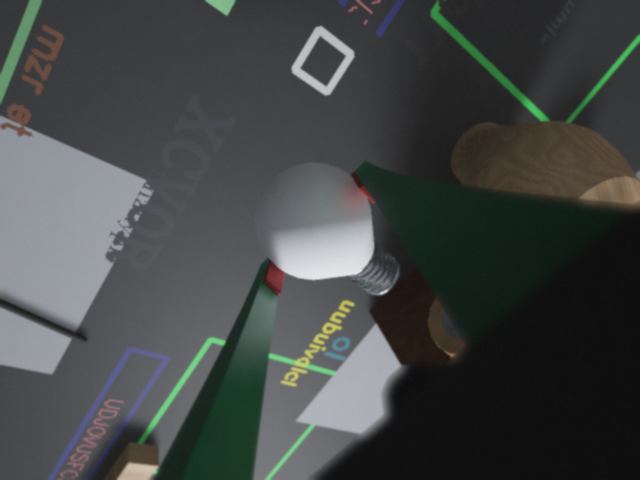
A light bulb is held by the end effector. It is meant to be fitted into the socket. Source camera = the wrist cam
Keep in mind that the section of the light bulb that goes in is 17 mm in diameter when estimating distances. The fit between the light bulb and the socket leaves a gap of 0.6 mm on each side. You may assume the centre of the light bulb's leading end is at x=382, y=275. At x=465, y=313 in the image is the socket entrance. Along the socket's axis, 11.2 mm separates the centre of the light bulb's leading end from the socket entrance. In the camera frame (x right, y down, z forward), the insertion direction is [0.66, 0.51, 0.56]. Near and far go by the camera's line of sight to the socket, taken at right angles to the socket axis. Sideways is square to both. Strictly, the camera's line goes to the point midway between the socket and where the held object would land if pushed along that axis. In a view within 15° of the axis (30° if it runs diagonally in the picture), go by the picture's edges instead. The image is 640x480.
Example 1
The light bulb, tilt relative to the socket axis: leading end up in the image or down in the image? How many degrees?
0.0 degrees
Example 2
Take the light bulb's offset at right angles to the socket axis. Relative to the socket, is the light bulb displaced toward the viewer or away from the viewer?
Away from the viewer
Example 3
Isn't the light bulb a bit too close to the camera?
No
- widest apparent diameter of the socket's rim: 55 px
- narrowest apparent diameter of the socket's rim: 46 px
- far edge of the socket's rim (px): x=448, y=300
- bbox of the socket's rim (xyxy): [441, 289, 492, 339]
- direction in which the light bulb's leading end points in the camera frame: [0.66, 0.51, 0.56]
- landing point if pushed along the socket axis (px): x=398, y=288
